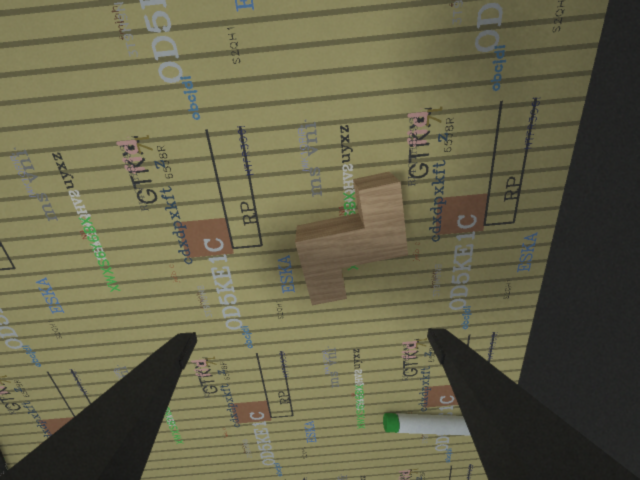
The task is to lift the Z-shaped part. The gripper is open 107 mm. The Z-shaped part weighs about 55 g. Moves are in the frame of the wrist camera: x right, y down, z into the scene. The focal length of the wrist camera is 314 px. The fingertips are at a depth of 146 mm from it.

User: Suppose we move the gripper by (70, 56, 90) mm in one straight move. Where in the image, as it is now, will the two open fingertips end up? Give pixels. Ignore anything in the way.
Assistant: (338, 374) and (479, 371)

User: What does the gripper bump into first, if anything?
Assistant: Nothing
